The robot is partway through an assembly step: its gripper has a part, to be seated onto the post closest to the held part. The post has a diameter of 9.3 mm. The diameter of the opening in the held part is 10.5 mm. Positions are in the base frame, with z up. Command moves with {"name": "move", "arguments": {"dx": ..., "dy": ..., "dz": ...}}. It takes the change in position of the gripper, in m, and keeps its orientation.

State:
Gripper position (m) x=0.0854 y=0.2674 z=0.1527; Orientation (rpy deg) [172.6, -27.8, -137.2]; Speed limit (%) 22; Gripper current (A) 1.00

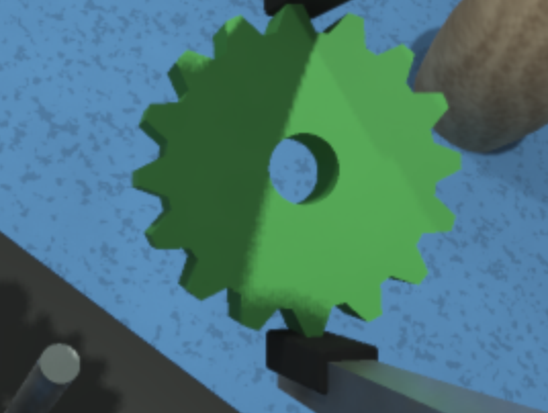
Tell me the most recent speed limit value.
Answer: 22%
